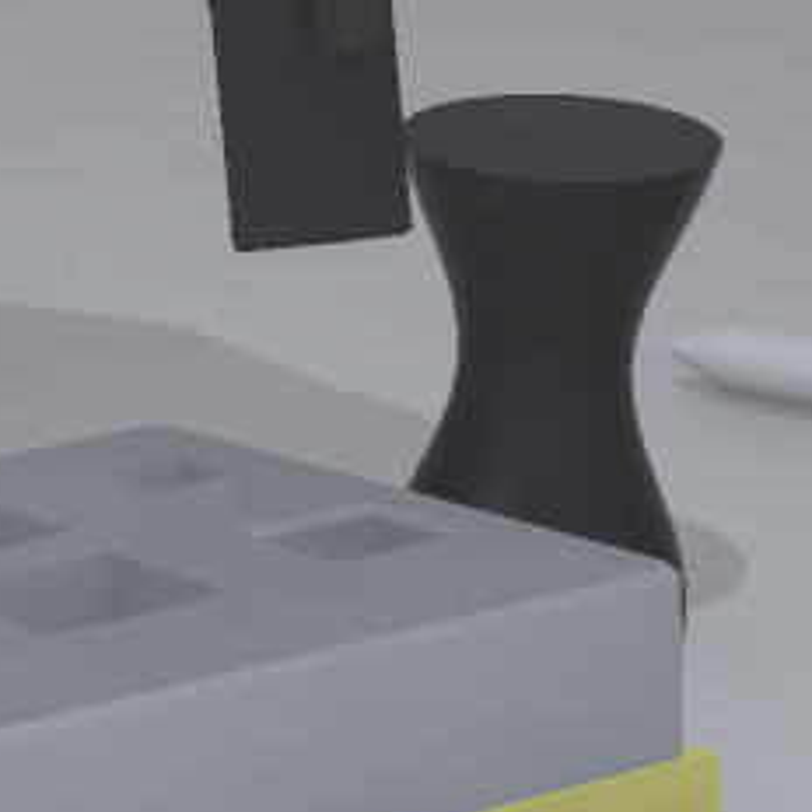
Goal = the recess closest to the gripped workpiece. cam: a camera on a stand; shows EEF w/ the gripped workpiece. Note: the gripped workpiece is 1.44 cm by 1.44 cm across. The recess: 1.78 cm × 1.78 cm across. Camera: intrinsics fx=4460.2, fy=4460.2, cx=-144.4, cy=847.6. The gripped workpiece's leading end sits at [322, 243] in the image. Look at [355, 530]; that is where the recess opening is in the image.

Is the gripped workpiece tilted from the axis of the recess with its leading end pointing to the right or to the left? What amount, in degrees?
right, 3 degrees

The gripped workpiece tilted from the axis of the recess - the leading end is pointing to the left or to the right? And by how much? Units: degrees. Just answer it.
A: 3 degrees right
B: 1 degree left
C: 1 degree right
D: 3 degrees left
A

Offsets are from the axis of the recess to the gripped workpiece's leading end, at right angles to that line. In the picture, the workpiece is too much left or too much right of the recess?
Too much left

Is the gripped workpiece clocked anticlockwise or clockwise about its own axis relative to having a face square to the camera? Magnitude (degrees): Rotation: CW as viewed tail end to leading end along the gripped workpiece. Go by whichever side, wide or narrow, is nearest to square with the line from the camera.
anticlockwise, 36 degrees

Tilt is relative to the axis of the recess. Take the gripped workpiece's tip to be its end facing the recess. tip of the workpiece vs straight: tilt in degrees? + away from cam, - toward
-12°

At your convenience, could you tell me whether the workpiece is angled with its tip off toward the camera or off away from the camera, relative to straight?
Toward

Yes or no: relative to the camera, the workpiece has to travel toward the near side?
No
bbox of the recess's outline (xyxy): [248, 503, 464, 558]
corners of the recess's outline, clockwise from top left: [248, 530], [370, 503], [464, 529], [340, 558]
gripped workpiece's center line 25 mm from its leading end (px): [301, 19]
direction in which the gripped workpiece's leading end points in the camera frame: [0.10, 0.99, 0.11]
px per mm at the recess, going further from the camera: 2.1
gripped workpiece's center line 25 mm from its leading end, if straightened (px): [314, 19]
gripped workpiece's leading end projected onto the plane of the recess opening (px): [333, 545]
